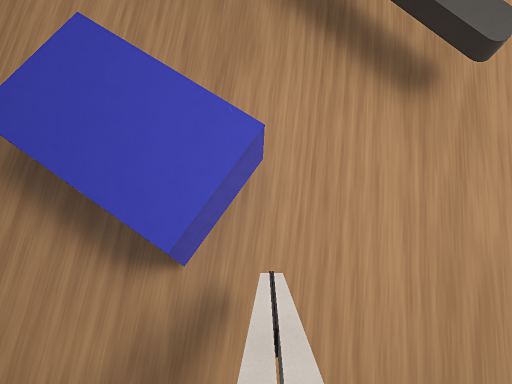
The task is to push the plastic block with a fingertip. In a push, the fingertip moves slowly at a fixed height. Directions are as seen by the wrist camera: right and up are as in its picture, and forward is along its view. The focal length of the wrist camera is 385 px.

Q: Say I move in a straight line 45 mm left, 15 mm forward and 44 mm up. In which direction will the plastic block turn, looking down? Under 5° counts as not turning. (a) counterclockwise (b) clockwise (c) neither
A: c

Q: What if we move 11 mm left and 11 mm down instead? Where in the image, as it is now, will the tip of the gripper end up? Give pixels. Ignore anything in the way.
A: (243, 313)

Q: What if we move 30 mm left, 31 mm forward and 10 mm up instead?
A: (203, 245)

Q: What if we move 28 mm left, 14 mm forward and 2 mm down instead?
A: (203, 281)
